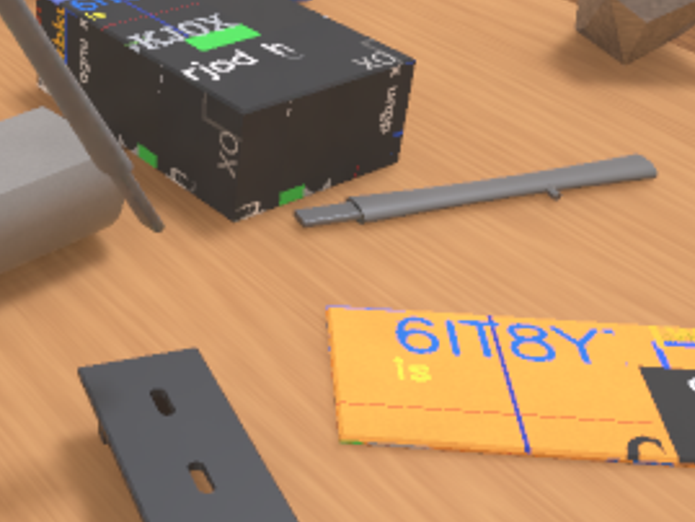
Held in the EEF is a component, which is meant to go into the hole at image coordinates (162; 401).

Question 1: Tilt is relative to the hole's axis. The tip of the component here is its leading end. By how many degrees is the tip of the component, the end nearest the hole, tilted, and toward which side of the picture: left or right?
27° to the right
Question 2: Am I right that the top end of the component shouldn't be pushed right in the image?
No
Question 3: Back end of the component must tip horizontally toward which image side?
Right
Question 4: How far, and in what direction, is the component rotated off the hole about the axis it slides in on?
16 degrees counterclockwise
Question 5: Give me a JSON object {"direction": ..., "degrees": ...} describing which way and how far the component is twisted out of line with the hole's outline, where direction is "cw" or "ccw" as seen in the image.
{"direction": "ccw", "degrees": 16}
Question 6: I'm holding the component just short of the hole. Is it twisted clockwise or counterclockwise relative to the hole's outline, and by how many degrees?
Counterclockwise, 16 degrees.
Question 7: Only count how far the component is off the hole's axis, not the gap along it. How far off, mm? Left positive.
2.6 mm
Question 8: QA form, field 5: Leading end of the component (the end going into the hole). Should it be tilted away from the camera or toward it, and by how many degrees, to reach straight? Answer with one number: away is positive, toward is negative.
-12°
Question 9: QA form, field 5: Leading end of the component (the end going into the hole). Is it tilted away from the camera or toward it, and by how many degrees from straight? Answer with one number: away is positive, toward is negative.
12°
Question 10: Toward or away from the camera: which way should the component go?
Toward the camera
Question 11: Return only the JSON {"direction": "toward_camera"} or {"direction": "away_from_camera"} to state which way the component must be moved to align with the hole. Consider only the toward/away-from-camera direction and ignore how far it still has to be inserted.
{"direction": "toward_camera"}
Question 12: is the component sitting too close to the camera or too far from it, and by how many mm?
too far from the camera, 8.5 mm
